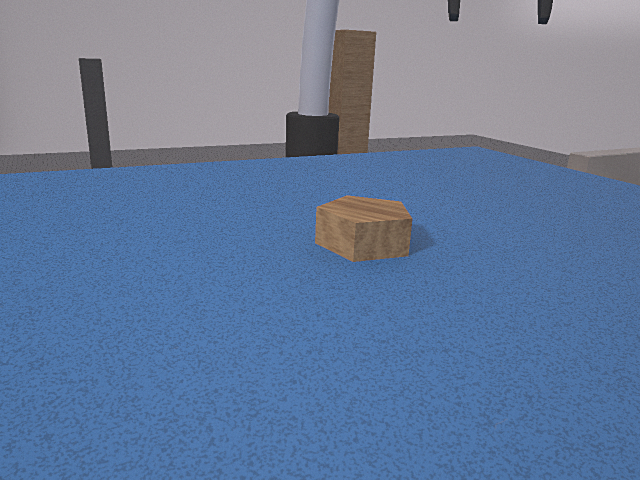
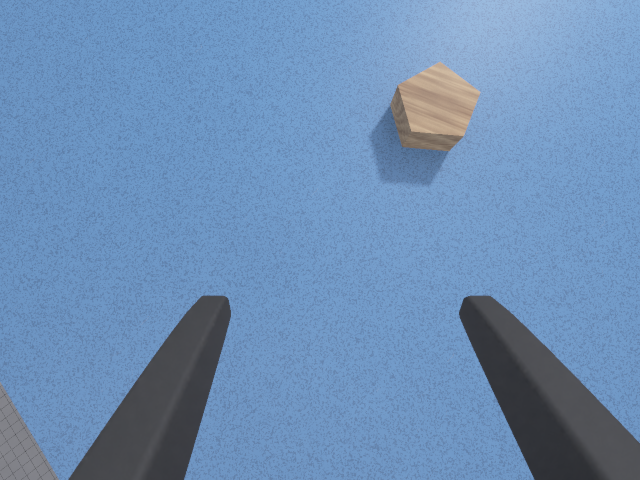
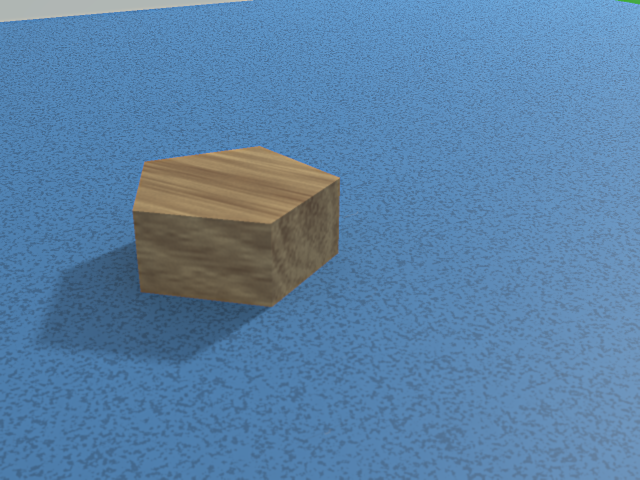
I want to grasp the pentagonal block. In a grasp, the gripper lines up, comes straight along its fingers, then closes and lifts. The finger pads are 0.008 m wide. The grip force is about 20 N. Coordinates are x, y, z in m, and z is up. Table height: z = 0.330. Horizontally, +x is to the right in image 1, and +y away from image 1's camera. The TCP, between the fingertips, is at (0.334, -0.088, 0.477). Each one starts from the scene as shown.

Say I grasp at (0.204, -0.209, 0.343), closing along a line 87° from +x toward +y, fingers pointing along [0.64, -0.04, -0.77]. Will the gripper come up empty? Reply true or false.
true

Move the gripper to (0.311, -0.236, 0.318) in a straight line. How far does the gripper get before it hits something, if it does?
About 0.201 m

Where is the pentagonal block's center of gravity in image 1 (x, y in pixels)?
(365, 226)

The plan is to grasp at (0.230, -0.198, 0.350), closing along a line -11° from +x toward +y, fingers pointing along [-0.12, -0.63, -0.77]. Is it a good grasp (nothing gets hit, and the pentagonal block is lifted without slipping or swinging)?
Yes.

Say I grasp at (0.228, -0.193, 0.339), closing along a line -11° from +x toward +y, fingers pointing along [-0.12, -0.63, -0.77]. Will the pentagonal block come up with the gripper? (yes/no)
yes

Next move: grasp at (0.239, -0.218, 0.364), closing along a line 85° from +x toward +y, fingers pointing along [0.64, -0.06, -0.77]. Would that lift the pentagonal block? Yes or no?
No
